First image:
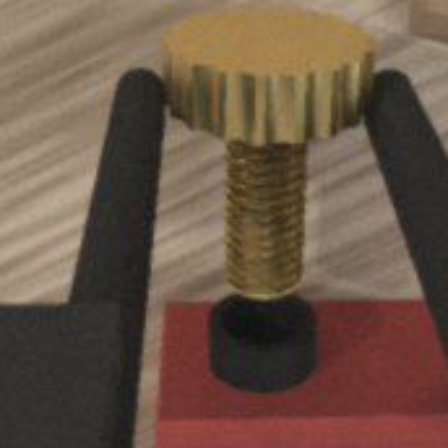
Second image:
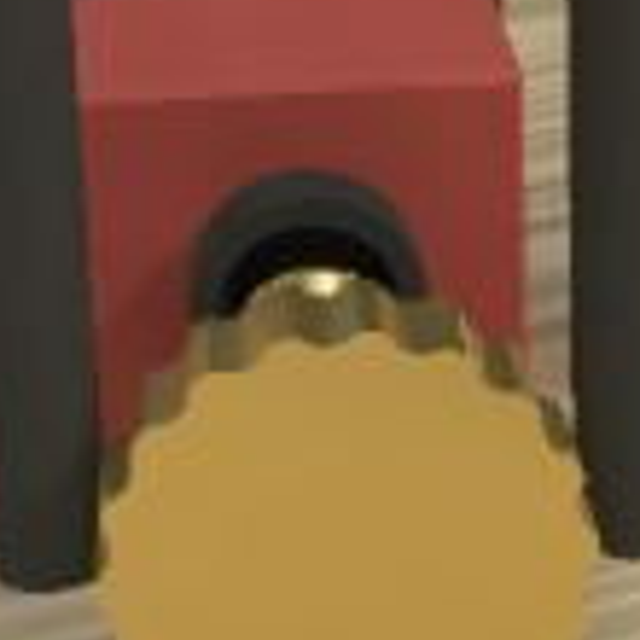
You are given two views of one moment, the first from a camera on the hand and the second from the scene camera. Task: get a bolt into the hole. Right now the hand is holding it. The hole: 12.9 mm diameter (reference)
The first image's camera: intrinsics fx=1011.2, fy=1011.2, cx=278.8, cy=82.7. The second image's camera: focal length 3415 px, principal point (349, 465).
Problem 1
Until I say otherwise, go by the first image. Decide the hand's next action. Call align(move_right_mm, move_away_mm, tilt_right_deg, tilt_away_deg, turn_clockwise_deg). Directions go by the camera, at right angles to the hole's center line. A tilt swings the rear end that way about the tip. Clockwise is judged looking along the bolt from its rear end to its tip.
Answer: align(0.1, 0.0, 0, 0, 0)
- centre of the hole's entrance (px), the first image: (263, 319)
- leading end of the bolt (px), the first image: (263, 278)
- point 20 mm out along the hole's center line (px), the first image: (266, 202)
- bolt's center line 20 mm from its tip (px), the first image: (266, 158)
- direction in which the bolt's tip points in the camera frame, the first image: [-0.03, 0.93, 0.37]
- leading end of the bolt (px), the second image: (316, 348)
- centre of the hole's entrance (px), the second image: (310, 314)
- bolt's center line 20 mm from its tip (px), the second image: (332, 455)
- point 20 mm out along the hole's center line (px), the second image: (324, 416)
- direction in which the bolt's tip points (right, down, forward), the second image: [-0.06, -0.36, 0.93]
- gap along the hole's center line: 7 mm
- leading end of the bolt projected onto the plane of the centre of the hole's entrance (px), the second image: (312, 314)
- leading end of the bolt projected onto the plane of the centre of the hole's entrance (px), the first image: (262, 319)
